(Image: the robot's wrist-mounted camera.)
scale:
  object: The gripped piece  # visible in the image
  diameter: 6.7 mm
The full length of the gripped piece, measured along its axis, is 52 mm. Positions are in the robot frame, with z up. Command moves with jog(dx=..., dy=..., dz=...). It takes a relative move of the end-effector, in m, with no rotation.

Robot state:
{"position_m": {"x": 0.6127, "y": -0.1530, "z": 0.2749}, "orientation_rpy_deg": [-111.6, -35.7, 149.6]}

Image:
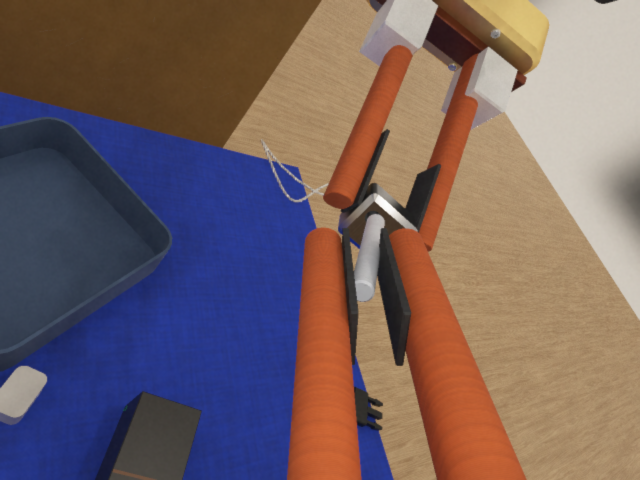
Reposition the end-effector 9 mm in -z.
jog(dx=0.0000, dy=0.0000, dz=-0.0090)
